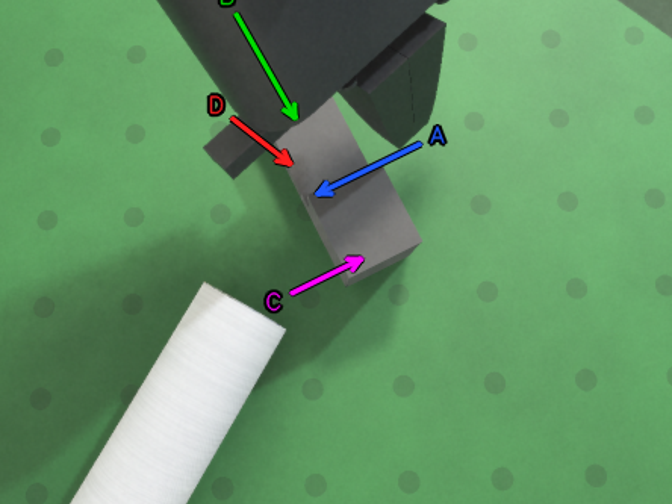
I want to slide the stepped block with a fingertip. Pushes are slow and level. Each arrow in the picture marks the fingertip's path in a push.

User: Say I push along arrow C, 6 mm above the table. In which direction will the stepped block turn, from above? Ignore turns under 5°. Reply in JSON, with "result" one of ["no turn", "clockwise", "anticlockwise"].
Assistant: {"result": "anticlockwise"}
